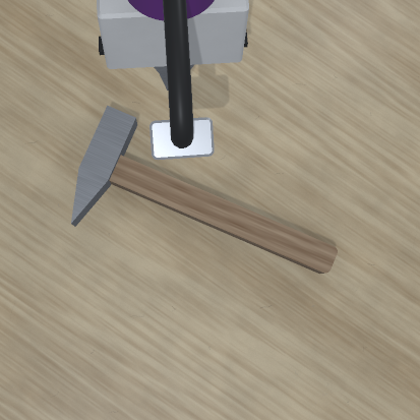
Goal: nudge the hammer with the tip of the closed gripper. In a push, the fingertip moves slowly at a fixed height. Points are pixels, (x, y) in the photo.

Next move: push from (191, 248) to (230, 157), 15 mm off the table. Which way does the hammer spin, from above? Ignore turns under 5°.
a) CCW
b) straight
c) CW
a
